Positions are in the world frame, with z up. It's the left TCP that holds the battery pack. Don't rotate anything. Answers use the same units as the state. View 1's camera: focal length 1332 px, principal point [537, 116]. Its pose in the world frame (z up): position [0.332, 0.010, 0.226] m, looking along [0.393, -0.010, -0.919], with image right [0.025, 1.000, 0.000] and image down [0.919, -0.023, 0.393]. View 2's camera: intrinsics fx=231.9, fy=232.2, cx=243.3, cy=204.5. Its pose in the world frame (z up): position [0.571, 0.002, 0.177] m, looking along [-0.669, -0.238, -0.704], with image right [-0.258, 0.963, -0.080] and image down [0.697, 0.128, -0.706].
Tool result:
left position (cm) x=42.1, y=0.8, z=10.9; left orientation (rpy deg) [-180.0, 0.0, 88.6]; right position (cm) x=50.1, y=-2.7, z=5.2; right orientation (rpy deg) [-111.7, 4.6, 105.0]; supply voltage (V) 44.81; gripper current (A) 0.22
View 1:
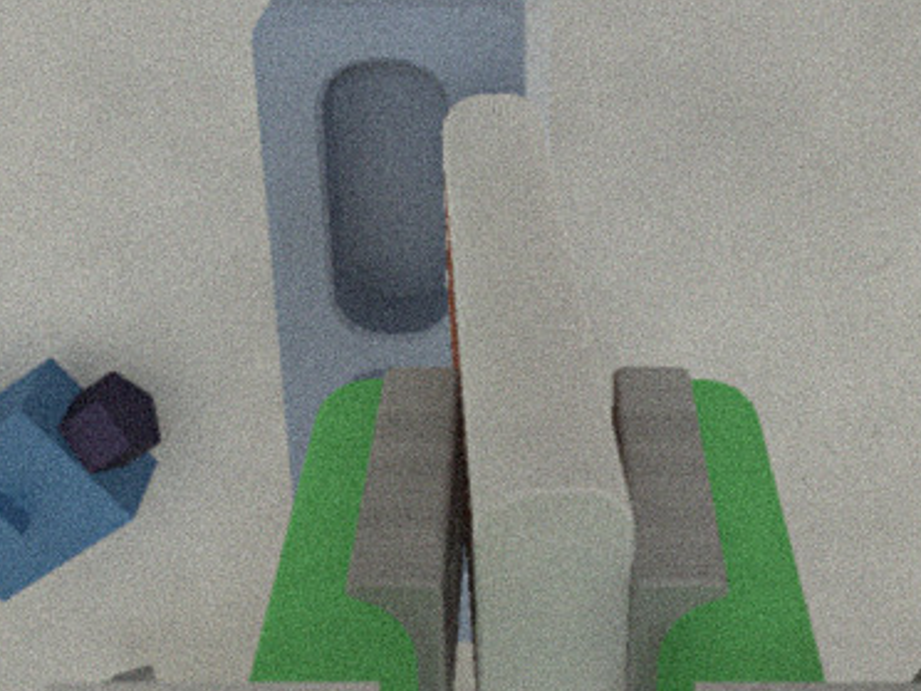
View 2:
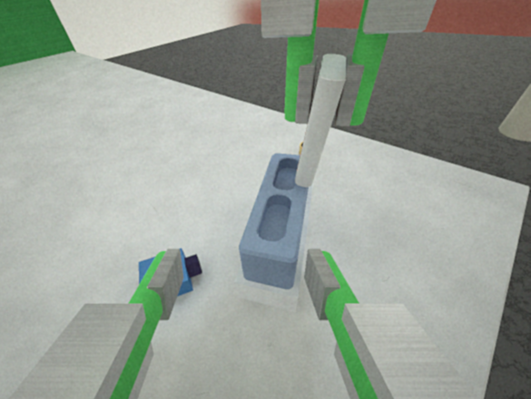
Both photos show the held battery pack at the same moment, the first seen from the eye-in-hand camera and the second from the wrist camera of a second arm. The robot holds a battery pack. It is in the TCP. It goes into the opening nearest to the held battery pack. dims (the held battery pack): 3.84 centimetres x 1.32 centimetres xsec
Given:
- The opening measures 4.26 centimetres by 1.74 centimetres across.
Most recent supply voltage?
44.81 V

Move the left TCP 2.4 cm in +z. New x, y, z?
x=42.1, y=0.8, z=13.3
